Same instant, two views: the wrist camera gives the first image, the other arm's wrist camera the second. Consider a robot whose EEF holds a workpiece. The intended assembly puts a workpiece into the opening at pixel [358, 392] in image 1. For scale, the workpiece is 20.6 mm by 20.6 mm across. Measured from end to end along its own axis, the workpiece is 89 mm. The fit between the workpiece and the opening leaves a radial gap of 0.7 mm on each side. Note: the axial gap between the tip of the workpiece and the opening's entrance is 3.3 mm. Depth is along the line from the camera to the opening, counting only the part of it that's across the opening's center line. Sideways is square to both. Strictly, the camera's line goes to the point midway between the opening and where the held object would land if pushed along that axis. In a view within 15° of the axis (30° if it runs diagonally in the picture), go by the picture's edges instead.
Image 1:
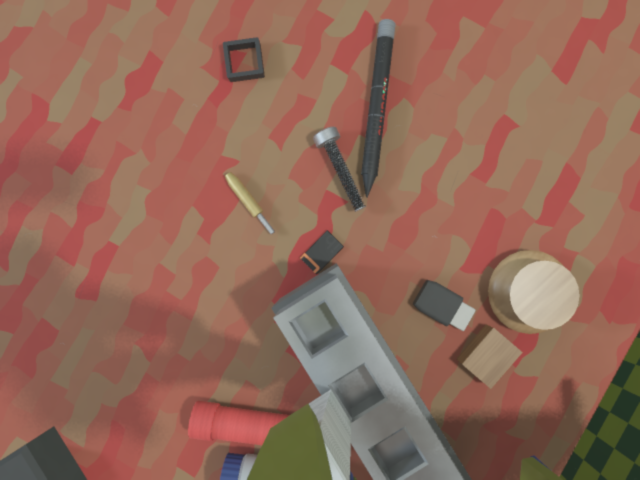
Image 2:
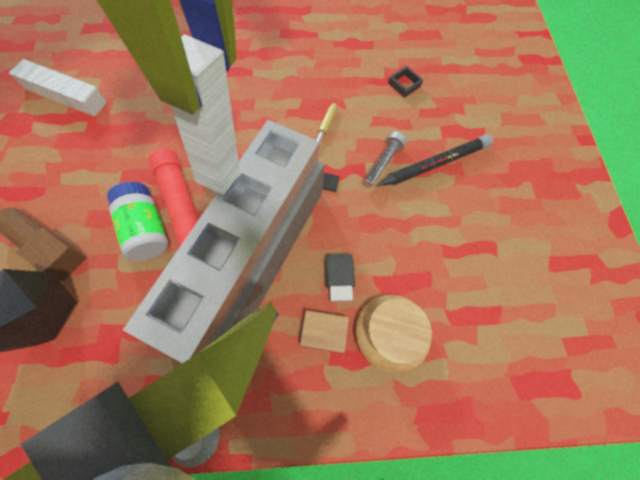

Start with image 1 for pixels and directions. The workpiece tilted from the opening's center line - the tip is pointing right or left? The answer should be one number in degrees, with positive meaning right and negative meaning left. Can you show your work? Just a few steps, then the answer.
Tip at [325, 415]
20 mm back along its center line: [322, 424]
If it were straight, that would be at [325, 430]
The difference has a component of 1.8 px left
At about 1.96 px/mm, that's 1.8 / 1.96 = 0.9 mm
Its tail end leans asin(0.9 / 20) = 3° that way, so its tip points right
So: 3
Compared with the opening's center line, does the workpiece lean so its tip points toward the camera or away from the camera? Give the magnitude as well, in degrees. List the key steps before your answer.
If it were straight, the workpiece would be seen about 21° from end-on
It's seen about 13° from end-on
Its tail end leans 21 - 13 = 8° toward the camera, so its tip points away from the camera
So: Away, 8°
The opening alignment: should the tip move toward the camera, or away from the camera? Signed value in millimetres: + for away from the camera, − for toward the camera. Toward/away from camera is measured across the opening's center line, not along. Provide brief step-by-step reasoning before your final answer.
Image 1: tip at [325, 415], opening at [358, 392]
Image 2: tip at [218, 178], opening at [247, 194]
Let g be the gap along the axis, d the offset away from image 1's camera, and s the offset to the right in image 1
s ≈ -19.4 mm
In image 1 it looks 8.5 mm out along the axis: 0.32 g + 0.94 d + 0.11 s = 8.5
In image 2 it looks 15.4 mm out along the axis: 0.5 g - 0.24 d - 0.83 s = 15.4
Solving: g = 3.5 mm, d = 10.1 mm
So: -10.1
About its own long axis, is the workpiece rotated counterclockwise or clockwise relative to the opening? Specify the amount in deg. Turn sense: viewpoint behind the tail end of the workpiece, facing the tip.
Counterclockwise, 1°
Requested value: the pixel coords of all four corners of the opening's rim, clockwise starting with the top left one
[331, 386], [364, 365], [385, 398], [352, 419]
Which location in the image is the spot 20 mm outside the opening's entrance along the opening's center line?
[360, 405]
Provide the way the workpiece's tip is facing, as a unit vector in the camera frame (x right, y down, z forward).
[0.08, 0.16, 0.98]
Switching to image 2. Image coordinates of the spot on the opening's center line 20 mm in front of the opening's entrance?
[242, 178]
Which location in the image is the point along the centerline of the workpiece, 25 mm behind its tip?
[212, 153]
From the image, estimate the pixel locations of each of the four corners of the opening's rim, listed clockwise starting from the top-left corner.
[242, 175], [270, 187], [253, 213], [225, 200]
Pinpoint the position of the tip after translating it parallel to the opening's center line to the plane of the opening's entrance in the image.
[219, 181]
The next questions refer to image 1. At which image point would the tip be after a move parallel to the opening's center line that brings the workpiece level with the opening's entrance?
[325, 413]
